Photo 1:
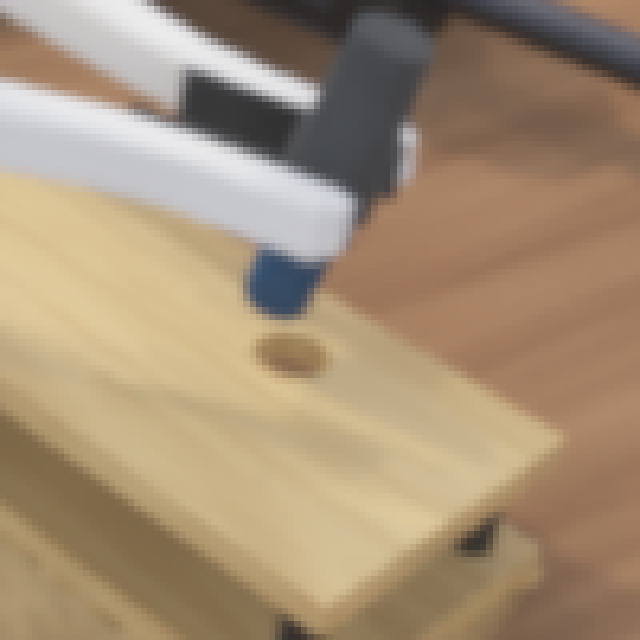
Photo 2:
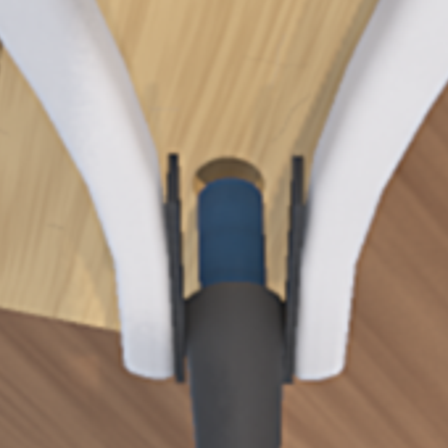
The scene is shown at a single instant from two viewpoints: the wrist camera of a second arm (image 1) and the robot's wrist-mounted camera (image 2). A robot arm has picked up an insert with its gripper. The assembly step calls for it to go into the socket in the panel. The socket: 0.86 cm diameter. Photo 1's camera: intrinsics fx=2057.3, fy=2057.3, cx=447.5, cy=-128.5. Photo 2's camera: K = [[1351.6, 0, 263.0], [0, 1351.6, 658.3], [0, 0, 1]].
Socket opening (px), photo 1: [292, 354]
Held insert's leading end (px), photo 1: [273, 299]
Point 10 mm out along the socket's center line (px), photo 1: [308, 275]
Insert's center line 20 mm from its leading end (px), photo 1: [342, 152]
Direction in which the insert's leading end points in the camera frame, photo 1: [-0.39, 0.85, 0.35]
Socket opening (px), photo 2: [228, 185]
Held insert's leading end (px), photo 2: [230, 197]
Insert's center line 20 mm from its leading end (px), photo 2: [235, 356]
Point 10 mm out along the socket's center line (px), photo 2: [228, 248]
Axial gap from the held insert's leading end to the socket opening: 6 mm
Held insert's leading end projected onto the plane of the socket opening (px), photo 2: [230, 162]
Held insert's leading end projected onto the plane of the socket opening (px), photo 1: [265, 342]

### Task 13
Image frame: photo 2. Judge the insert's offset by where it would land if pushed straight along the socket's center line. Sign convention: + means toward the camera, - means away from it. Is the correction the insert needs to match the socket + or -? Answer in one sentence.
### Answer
The correction is -.

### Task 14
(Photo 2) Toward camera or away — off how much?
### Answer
3 mm toward the camera.

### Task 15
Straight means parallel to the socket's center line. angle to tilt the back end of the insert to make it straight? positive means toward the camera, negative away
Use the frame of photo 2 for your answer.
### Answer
+12°

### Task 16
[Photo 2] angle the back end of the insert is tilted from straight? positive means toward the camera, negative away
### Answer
-12°

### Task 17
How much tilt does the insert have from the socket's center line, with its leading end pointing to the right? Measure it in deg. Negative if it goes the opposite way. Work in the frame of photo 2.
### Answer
-2

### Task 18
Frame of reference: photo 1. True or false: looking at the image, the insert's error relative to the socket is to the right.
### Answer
False

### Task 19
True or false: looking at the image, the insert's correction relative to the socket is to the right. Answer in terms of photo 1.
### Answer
True
